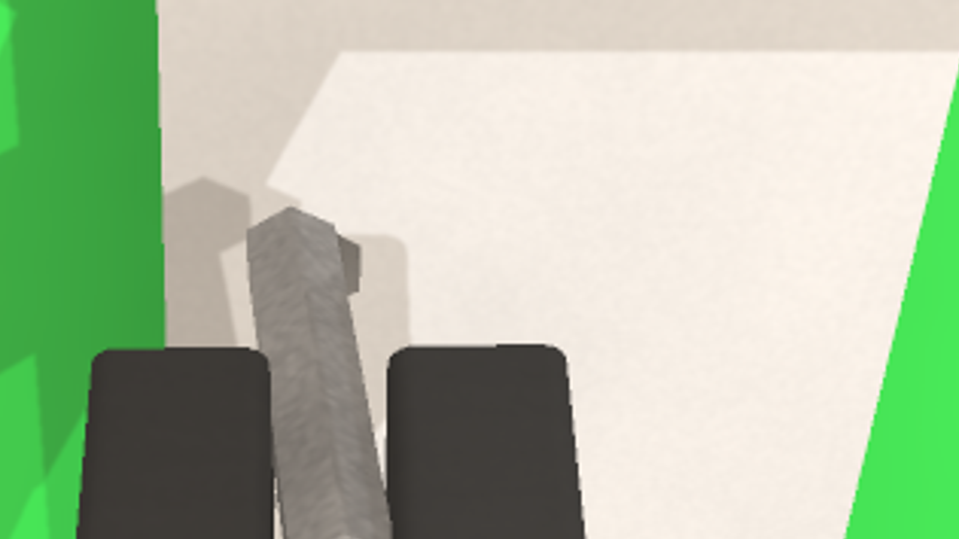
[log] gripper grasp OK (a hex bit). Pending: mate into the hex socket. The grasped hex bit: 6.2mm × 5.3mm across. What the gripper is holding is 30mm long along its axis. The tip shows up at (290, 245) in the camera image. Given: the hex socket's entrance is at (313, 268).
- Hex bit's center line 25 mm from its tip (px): (333, 515)
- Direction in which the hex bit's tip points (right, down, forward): [-0.09, -0.66, 0.74]
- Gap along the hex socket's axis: 7 mm
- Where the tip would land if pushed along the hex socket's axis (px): (291, 185)

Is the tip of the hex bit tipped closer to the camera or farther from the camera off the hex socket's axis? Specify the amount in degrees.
0°

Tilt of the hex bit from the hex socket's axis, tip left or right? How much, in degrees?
Left, 6°

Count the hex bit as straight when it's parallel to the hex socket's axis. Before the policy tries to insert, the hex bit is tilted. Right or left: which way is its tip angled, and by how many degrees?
Left, 6 degrees

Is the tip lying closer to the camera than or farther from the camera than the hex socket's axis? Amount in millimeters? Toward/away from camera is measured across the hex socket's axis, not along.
Closer, 6 mm

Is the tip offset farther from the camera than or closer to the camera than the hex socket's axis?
Closer
